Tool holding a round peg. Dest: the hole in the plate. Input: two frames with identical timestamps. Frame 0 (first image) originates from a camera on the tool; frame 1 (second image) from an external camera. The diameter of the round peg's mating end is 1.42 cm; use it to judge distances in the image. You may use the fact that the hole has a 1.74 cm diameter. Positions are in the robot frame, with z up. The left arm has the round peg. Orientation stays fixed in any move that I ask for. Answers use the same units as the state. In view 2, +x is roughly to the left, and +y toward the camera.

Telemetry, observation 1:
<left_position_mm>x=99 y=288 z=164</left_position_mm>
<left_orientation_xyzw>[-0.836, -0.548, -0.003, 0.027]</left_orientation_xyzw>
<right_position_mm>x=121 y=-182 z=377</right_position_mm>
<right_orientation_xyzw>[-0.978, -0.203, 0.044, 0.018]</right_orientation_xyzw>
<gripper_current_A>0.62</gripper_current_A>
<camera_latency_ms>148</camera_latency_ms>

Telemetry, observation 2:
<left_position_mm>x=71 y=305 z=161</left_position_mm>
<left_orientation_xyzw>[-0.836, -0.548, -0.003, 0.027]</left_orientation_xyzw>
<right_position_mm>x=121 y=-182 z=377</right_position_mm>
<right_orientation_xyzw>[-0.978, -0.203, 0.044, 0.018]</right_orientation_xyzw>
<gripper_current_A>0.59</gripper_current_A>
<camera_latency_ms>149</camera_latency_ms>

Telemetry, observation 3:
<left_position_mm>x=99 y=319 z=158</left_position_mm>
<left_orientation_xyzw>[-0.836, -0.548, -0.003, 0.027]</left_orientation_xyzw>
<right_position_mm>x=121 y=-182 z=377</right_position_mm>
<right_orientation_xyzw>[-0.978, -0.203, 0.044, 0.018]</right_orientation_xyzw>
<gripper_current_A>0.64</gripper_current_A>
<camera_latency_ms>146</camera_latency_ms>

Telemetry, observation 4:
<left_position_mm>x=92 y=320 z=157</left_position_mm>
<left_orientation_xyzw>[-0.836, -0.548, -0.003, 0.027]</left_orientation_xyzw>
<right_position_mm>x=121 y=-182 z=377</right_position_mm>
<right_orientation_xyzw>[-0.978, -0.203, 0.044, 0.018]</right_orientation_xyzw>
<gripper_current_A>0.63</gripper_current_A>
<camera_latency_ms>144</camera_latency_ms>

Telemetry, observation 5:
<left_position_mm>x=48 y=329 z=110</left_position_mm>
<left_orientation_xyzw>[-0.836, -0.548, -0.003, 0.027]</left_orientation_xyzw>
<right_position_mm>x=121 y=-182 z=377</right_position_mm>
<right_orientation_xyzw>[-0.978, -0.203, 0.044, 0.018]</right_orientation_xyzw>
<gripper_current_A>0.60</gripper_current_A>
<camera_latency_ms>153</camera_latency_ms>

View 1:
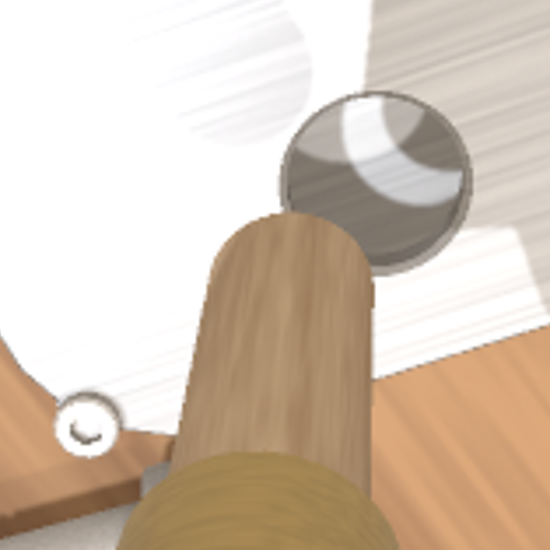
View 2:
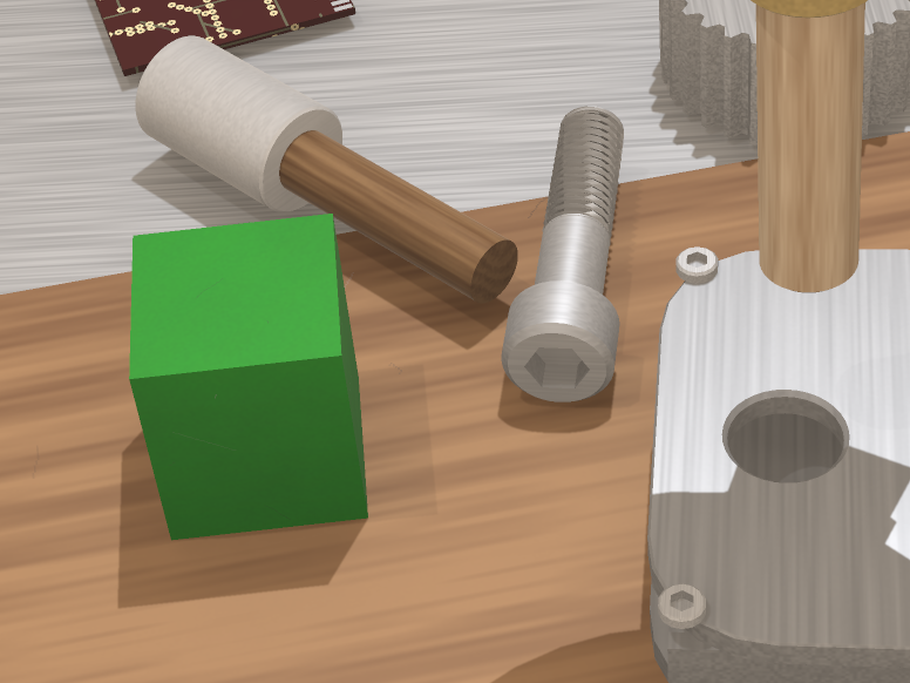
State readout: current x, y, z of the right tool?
x=121 y=-182 z=377

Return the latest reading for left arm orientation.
[-0.836, -0.548, -0.003, 0.027]

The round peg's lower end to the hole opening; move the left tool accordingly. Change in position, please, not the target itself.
x=3 y=8 z=-28

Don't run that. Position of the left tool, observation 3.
x=99 y=319 z=158

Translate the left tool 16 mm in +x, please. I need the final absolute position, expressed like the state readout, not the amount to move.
x=64 y=329 z=110
